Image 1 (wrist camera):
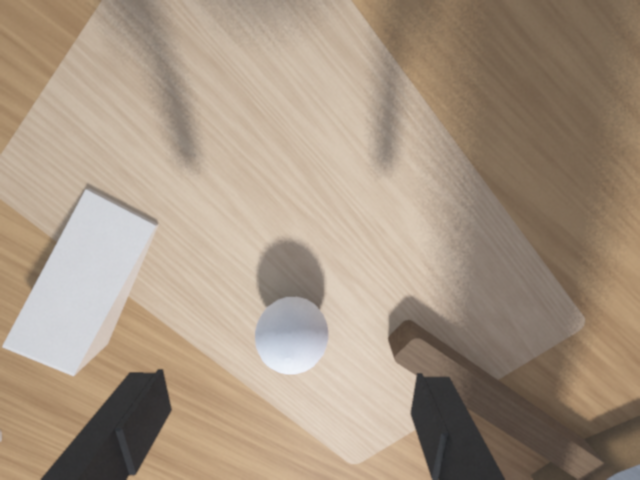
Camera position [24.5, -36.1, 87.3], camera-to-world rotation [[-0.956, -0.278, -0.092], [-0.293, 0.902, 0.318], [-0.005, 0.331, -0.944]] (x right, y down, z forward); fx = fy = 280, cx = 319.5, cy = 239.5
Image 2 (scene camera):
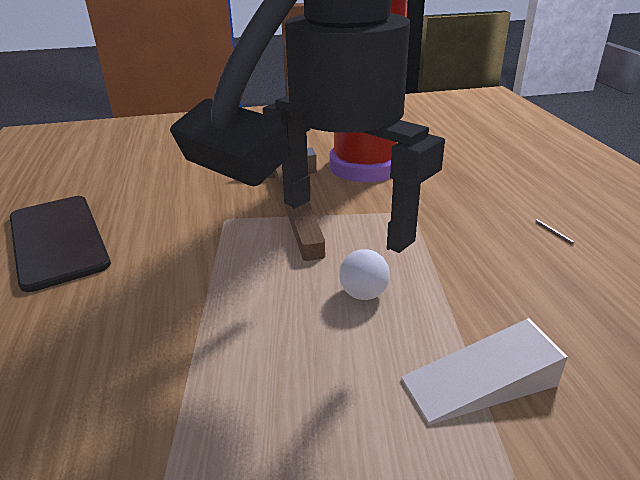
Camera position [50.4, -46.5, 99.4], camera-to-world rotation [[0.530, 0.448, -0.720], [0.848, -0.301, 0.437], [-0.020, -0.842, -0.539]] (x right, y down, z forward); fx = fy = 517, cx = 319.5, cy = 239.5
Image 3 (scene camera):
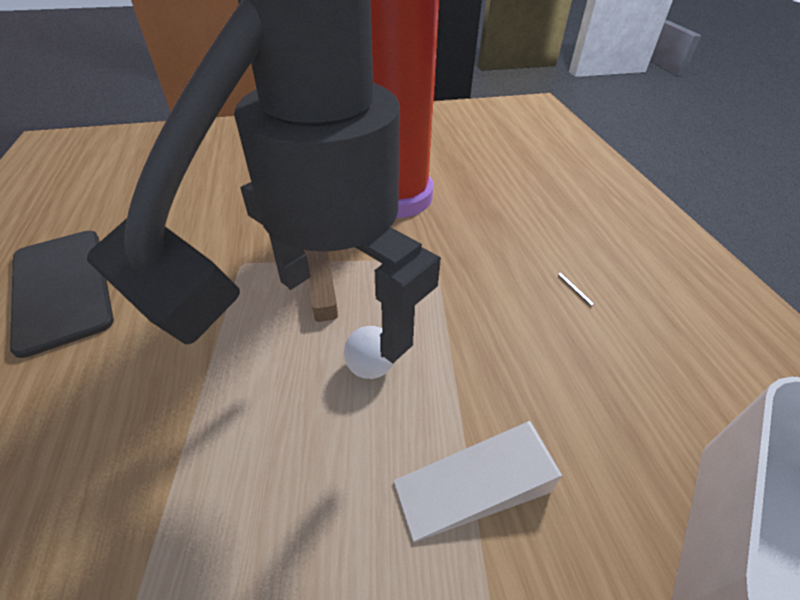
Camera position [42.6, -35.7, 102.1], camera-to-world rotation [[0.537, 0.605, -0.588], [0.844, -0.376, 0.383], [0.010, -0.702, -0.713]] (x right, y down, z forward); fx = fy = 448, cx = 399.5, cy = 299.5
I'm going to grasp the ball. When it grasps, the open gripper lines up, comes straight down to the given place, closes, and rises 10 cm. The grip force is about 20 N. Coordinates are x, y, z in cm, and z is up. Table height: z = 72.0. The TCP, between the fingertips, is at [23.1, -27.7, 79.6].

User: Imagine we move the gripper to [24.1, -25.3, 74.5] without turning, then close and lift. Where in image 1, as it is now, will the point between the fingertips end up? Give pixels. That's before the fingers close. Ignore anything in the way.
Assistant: [271, 340]

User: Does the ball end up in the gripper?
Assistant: Yes

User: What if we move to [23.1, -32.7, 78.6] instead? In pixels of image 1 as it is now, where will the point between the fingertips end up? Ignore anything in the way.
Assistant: [332, 256]

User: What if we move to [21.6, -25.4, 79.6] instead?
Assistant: [311, 441]
